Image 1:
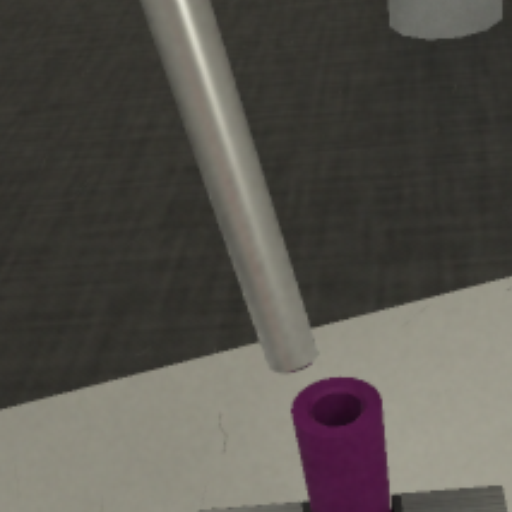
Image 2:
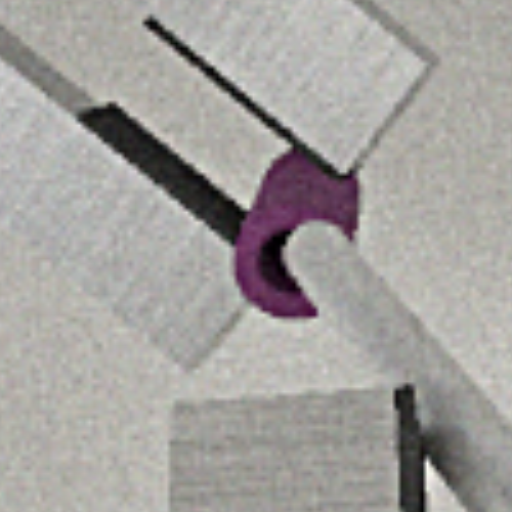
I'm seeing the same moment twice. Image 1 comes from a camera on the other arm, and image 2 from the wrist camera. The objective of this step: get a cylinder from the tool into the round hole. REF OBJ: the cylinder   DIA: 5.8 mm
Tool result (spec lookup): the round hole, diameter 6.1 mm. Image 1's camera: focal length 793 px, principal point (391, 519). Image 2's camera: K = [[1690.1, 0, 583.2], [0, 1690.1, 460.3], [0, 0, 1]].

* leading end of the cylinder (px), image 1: (294, 363)
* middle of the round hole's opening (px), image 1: (336, 406)
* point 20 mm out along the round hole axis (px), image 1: (314, 253)
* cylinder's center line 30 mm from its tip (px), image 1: (196, 65)
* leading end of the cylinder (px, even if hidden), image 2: (315, 251)
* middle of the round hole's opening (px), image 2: (291, 264)
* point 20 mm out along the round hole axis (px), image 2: (272, 328)
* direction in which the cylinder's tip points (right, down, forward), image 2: [-0.36, -0.38, 0.85]
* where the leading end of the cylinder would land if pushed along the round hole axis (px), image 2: (320, 233)
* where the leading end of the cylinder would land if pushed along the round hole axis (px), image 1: (302, 407)

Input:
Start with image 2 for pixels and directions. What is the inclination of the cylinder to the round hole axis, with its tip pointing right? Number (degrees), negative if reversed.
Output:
-16

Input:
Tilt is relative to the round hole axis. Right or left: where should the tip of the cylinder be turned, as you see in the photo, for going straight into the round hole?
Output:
right

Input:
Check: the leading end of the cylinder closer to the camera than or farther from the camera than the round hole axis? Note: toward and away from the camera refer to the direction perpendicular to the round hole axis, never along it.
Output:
closer

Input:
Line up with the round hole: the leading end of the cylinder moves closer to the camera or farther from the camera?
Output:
farther
